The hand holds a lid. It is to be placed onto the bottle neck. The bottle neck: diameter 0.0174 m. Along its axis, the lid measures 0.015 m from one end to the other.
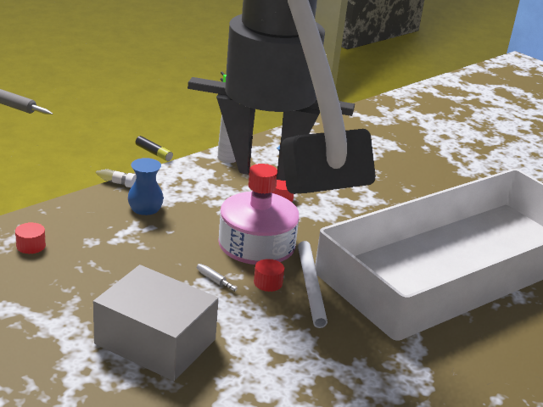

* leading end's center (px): (262,186)
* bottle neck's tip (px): (261,193)
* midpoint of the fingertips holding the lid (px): (262,176)
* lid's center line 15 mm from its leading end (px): (263,170)
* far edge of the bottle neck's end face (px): (262,188)
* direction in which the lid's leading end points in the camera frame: [-0.08, 0.85, 0.51]
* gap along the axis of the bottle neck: 6.2 mm
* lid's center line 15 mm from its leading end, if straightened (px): (263,170)
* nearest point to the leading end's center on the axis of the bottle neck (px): (262,186)
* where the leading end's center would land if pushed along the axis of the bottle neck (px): (261,193)
